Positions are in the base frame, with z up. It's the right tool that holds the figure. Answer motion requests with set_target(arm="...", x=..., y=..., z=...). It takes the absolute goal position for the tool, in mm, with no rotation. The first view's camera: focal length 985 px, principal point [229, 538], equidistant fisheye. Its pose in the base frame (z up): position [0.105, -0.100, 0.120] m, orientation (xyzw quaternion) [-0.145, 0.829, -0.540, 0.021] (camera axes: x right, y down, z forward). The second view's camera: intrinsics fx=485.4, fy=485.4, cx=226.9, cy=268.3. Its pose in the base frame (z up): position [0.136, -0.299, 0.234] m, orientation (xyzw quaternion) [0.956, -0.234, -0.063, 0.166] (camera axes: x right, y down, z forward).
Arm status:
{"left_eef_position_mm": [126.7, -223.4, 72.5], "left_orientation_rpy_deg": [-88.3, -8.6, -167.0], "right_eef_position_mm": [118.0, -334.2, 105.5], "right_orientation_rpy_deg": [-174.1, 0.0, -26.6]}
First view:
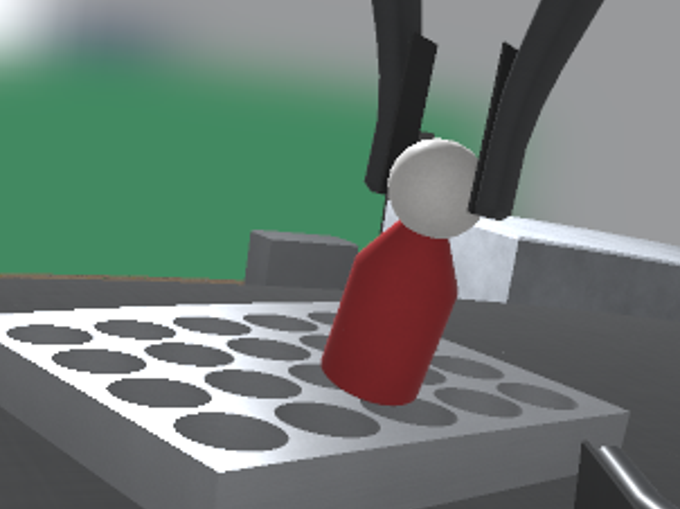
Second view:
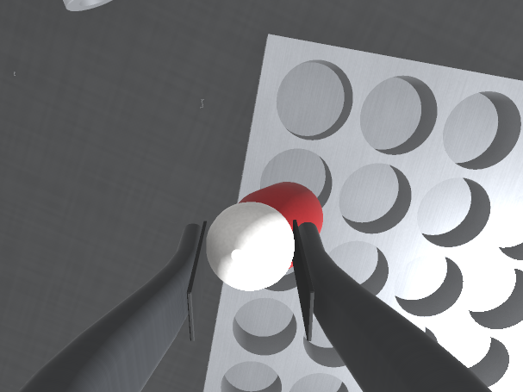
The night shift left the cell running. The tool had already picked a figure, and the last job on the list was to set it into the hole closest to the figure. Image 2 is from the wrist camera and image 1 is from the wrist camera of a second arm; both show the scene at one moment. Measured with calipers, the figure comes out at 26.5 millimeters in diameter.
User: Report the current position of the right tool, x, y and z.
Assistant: [118.0, -334.2, 105.5]
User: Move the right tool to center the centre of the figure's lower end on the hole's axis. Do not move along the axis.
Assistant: set_target(arm="right", x=126.0, y=-327.0, z=105.5)
